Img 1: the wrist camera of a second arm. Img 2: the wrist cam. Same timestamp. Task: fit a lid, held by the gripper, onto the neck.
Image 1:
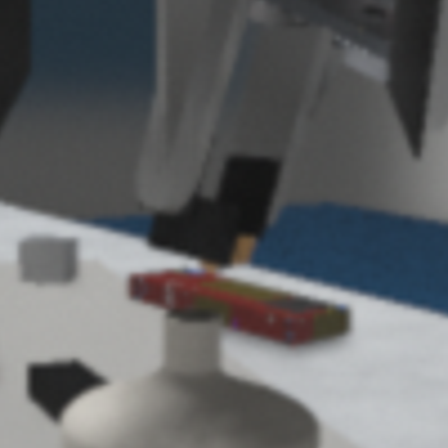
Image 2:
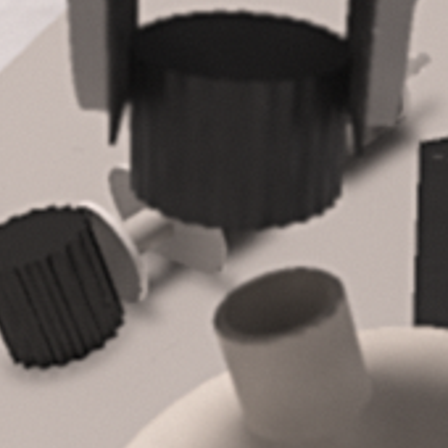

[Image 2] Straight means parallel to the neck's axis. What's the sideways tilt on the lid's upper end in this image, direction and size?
Right, 17°

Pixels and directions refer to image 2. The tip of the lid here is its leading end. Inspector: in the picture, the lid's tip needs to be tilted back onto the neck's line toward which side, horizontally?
Right

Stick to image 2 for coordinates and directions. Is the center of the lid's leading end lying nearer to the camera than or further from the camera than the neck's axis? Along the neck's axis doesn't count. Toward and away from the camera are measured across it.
further

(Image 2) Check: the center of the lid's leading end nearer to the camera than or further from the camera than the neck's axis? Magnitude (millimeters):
1.8 mm further

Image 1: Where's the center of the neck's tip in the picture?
(192, 314)

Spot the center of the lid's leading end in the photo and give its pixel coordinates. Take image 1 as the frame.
(187, 257)

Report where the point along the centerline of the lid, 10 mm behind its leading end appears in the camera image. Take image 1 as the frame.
(199, 216)

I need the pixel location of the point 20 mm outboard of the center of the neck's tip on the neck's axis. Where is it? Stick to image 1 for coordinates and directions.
(195, 228)

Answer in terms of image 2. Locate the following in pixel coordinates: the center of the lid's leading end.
(236, 183)

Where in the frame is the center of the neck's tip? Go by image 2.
(277, 302)

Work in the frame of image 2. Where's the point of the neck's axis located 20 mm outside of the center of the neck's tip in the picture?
(223, 123)

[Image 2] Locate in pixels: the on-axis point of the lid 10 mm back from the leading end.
(240, 83)

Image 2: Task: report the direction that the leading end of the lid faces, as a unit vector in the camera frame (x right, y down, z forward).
[-0.06, 0.87, 0.50]

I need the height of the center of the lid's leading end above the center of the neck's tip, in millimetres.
13.0

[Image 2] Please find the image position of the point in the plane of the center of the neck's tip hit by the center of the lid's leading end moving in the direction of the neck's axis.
(271, 295)

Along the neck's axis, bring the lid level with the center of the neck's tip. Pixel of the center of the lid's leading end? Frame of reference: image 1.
(186, 313)
